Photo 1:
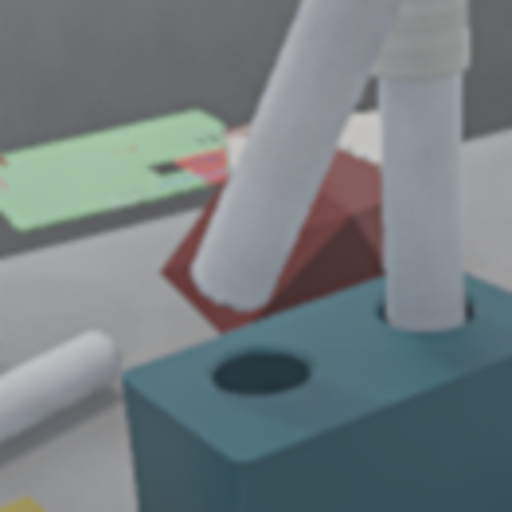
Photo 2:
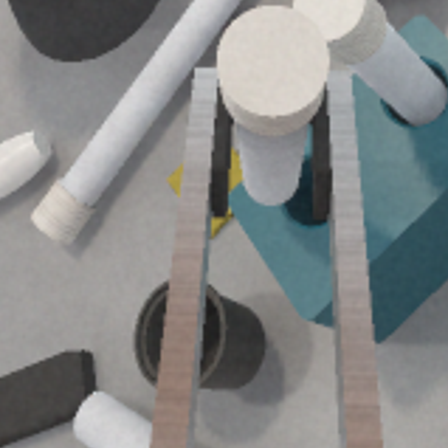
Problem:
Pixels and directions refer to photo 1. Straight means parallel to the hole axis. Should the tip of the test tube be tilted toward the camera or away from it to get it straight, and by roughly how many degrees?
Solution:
Toward the camera, 9°
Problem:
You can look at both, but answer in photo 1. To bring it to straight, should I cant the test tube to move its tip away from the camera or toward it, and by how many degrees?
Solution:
Tip toward the camera, 9°
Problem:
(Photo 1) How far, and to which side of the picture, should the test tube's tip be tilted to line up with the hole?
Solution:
24° to the right
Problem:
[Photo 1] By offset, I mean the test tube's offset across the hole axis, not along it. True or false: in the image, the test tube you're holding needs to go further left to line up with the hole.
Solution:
False
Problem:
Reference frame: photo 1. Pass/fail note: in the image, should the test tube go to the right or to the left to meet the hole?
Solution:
To the right
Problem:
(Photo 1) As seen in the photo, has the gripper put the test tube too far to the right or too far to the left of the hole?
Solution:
It has put it too far to the left.
